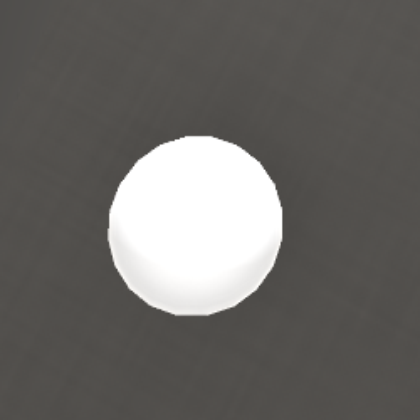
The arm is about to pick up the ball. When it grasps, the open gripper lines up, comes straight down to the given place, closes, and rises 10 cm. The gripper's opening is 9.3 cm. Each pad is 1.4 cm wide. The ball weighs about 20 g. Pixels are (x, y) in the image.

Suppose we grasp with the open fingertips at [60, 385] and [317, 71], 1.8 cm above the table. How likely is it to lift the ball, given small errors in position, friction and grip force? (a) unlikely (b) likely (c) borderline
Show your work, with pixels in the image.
Way in: clear.
The fingers overlap it by 2.2 cm from their tips.
Width at the pads: 3.9 cm
Once gripped, the pads press on it head-on.
Weight: about 20 g
Center of mass: [196, 223], 0.1 cm horizontally from the middle of where it's gripped
The pads can hold that.
Answer: b
